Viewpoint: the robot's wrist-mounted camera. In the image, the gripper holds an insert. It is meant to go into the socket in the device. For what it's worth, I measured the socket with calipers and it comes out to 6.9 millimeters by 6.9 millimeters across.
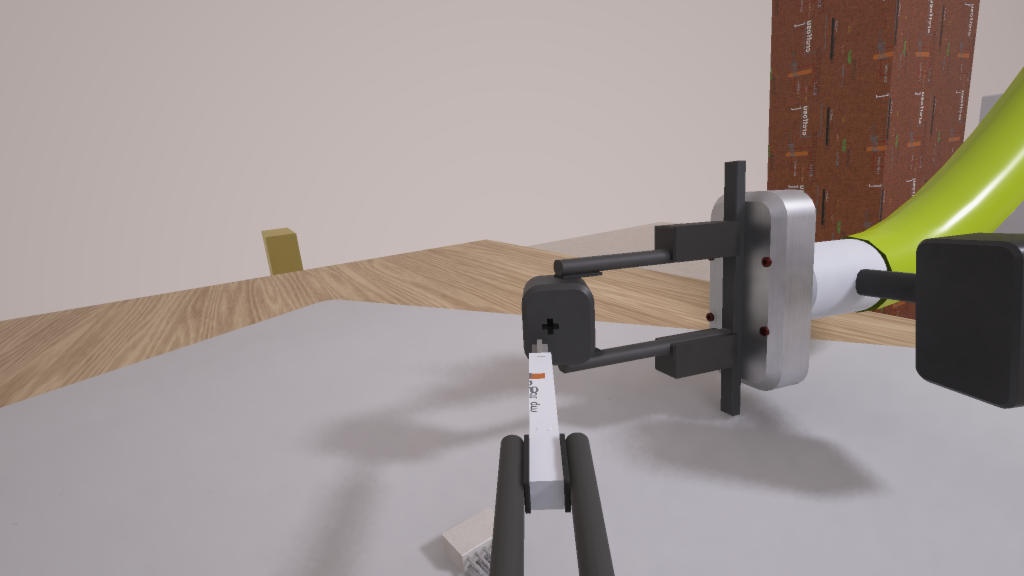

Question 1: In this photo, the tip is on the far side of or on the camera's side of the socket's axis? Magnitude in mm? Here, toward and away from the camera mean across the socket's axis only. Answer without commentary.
7 mm to the far side
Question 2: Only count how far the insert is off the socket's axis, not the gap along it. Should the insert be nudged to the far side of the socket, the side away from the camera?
No
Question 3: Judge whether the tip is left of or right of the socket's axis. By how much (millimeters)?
5 mm left
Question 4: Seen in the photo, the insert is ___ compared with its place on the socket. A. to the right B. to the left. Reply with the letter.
B
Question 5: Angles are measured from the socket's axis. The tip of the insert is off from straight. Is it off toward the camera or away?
toward
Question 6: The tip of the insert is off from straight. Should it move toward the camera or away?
away
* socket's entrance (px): (550, 326)
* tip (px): (539, 346)
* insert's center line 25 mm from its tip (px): (541, 375)
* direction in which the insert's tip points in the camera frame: [0.03, -0.31, 0.95]
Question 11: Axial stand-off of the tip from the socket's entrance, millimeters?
Unclear from nearly end-on: roughly 0 to 16 mm. A look from the side would help.
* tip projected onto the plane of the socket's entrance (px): (539, 344)
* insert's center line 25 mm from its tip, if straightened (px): (540, 366)
